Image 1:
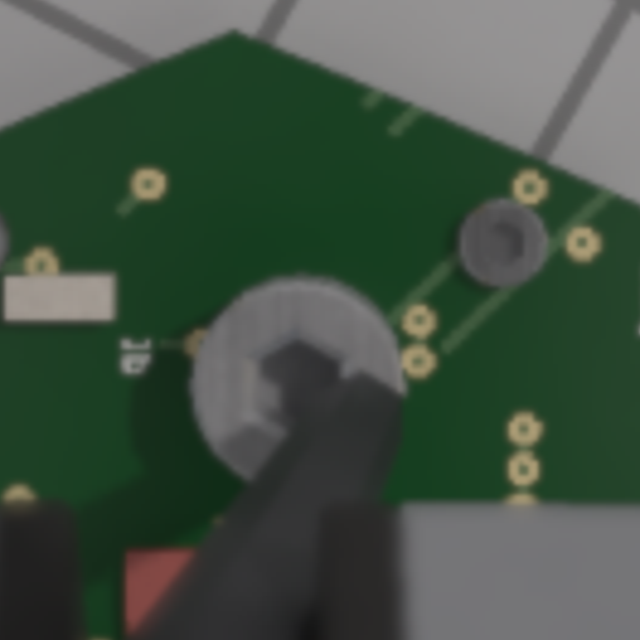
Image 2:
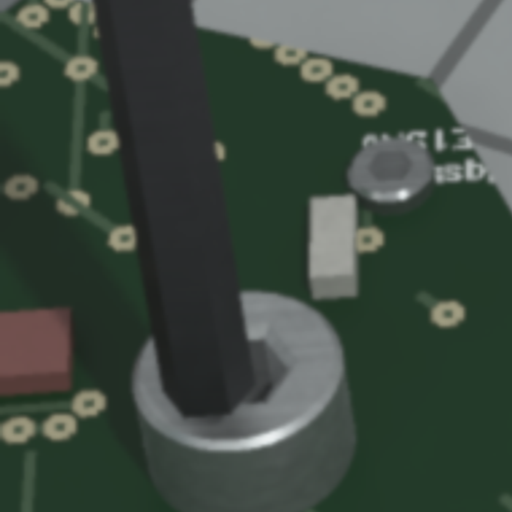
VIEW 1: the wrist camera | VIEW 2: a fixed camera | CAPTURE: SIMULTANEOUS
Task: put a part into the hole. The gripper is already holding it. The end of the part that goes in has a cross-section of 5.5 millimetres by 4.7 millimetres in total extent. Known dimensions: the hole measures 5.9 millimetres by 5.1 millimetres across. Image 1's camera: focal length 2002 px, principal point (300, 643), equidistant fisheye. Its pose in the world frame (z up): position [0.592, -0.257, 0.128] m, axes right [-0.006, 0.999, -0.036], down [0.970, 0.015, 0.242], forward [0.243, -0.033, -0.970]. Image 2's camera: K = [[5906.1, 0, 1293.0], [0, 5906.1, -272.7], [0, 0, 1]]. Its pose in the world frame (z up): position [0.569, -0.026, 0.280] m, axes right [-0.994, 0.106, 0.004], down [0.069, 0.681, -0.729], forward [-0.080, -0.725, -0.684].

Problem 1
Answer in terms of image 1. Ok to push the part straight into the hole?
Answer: No. Swing the part's rear end 4° right, pivoting on its tip. Shift the part 4 mm left and 1 mm up in the image. Then guide it straight in.
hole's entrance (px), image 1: (297, 388)
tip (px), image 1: (361, 415)
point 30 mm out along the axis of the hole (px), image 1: (272, 469)
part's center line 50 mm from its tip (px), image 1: (249, 615)
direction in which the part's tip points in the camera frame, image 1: [0.10, -0.24, 0.96]
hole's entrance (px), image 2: (237, 365)
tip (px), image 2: (209, 391)
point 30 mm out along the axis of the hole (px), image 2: (173, 15)
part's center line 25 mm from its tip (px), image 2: (155, 79)
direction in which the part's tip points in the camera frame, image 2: [0.01, 0.77, 0.63]
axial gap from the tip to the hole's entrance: 2 mm
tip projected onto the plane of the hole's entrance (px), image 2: (213, 415)
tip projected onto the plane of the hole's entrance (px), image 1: (361, 410)
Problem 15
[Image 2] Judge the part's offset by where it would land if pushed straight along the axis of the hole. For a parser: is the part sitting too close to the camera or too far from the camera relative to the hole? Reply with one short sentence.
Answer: It is too close to the camera.
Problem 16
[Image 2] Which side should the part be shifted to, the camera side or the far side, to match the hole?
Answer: The far side, 3 mm.
